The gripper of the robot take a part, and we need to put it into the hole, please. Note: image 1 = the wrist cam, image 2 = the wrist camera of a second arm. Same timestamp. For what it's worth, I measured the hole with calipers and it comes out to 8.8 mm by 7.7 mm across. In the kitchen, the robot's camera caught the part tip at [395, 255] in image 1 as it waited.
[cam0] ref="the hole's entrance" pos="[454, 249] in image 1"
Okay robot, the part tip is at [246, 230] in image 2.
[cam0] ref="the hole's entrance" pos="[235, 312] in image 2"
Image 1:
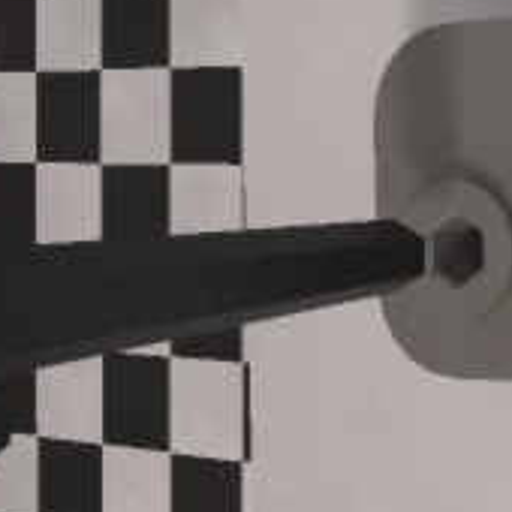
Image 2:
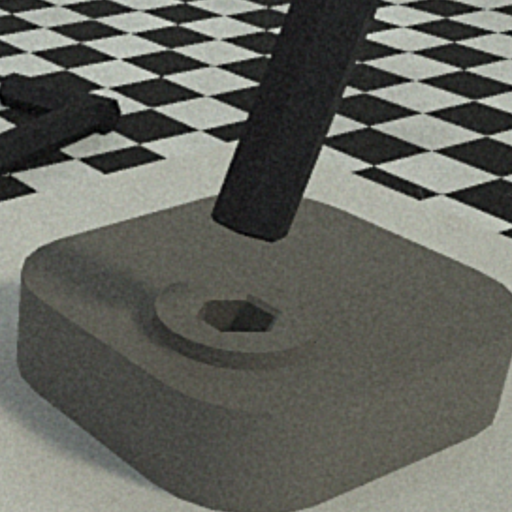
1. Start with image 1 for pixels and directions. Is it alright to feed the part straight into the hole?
Not yet. Tilt the part's tail end 19° farther from the camera, pivoting on its tip. Roll it 2° counterclockwise, as seen from its tail end. Then slide it straight in.
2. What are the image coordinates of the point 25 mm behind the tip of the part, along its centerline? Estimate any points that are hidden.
[282, 271]
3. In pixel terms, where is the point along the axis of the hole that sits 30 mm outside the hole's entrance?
[252, 269]
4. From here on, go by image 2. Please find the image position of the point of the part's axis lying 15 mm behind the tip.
[298, 96]
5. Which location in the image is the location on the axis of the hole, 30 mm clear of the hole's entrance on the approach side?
[273, 50]
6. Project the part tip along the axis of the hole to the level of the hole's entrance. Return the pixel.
[235, 312]
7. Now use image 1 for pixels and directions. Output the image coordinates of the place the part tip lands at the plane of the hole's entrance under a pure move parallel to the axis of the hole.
[454, 249]
